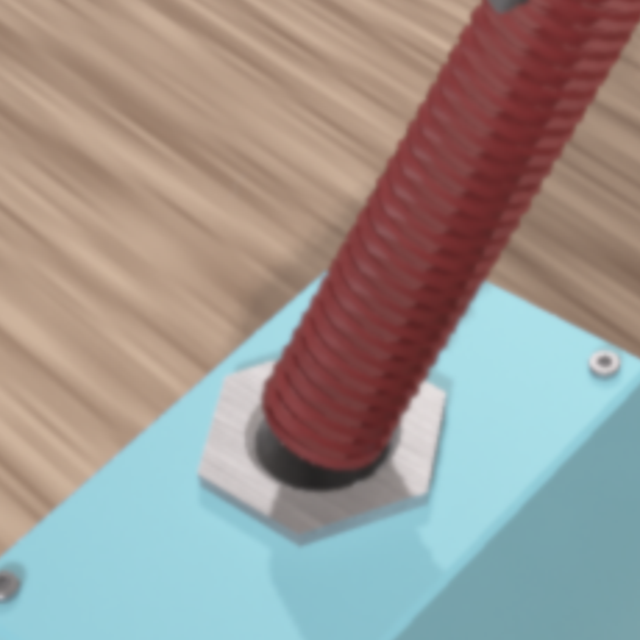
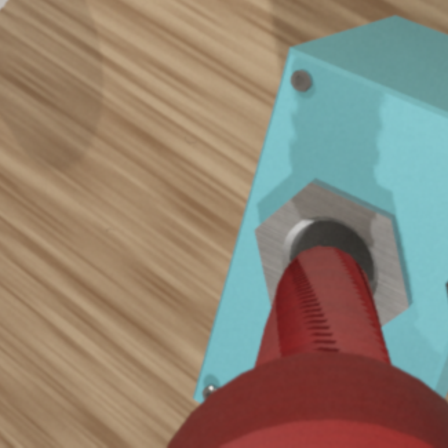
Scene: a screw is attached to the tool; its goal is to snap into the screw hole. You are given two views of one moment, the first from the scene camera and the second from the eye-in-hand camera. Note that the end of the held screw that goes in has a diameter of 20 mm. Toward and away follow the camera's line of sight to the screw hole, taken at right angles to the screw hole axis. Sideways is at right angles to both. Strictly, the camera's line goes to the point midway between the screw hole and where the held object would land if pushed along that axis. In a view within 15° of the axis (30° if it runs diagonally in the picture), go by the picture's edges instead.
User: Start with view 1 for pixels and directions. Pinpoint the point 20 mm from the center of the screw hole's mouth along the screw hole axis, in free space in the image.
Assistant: (311, 335)
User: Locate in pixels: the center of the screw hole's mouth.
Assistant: (323, 432)
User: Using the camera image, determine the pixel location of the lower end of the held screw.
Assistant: (320, 421)
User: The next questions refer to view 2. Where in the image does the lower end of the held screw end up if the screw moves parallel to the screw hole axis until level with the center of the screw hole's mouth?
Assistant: (334, 281)
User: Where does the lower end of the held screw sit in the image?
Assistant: (323, 293)
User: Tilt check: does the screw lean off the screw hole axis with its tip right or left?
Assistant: Left
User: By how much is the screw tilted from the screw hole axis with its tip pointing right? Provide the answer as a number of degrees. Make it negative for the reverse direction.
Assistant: -8
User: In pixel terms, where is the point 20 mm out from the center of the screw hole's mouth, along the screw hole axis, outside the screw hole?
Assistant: (286, 308)
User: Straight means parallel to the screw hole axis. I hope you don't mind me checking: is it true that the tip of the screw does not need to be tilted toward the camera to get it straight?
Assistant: No
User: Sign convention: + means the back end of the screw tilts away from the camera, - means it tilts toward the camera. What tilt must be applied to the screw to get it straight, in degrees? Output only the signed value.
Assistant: +27
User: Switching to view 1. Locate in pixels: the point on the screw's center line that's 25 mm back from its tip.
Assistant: (392, 298)
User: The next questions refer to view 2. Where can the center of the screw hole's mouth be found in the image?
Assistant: (328, 267)
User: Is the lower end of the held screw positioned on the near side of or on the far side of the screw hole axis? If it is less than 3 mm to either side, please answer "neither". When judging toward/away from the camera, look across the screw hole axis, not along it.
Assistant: neither
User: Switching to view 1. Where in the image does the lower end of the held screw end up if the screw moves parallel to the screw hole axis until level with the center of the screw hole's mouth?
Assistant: (323, 449)
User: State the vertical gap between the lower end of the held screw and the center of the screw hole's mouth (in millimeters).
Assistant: 6
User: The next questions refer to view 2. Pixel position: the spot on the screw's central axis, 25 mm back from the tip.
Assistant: (323, 323)
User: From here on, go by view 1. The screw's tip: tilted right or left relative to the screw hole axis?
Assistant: Left
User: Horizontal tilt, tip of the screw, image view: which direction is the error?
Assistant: Left
